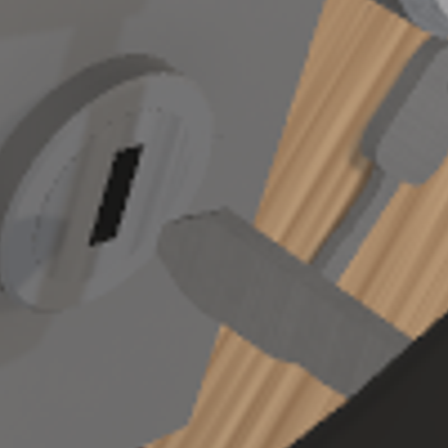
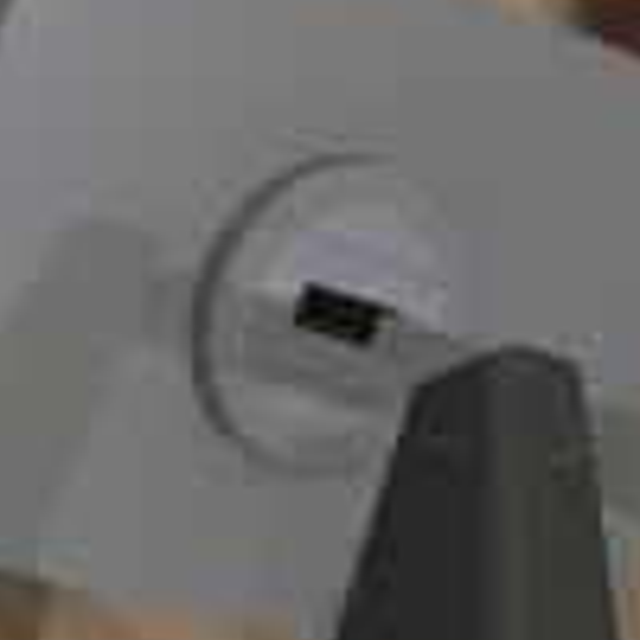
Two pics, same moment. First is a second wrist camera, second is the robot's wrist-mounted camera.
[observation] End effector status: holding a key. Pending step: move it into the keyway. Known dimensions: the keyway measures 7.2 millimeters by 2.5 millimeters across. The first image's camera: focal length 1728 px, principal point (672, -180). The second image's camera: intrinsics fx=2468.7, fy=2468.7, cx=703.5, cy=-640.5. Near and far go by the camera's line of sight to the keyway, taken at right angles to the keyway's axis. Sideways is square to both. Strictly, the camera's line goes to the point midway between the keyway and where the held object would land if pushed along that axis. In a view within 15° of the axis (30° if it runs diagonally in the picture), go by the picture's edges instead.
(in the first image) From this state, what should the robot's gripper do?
It's lined up and straight, so slide it straight in.
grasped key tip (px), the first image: (170, 233)
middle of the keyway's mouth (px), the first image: (115, 195)
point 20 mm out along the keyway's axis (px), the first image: (340, 358)
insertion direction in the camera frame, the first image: [-0.81, -0.40, 0.43]
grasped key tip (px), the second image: (395, 336)
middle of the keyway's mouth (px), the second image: (349, 318)
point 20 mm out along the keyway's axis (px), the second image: (542, 411)
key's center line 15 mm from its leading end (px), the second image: (545, 406)
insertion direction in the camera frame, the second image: [-0.61, 0.07, 0.79]
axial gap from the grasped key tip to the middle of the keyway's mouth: 5 mm
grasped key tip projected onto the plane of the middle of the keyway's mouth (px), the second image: (351, 315)
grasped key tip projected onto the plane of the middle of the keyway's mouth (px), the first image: (117, 195)
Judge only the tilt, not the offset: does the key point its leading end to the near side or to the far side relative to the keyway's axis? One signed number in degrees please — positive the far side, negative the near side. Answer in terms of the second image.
0
